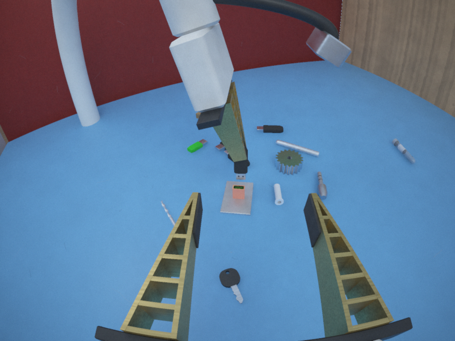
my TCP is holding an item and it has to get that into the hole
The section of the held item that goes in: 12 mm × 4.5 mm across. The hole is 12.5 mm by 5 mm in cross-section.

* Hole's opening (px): (238, 187)
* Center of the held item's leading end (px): (240, 178)
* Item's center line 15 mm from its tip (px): (240, 169)
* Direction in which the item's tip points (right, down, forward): [0.04, 0.76, 0.65]
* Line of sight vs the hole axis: 45°
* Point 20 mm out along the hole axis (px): (238, 175)
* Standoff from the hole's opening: 6.3 mm
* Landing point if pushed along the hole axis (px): (240, 182)
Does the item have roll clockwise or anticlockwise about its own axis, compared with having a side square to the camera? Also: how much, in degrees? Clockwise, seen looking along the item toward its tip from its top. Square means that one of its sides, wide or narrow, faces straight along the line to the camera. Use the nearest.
Can't tell exactly from this view: probably between 19° clockwise and 16° anticlockwise. A closer look or another angle would help.
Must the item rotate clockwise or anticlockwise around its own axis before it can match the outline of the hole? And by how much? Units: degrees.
Unclear from this view: probably between 20° clockwise and 15° anticlockwise. A closer look or another angle would help.
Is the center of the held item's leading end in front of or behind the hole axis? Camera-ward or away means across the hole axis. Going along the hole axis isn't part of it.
Behind
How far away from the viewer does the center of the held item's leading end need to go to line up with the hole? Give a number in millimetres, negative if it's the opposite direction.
-9.3
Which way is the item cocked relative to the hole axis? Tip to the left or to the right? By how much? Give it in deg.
0°
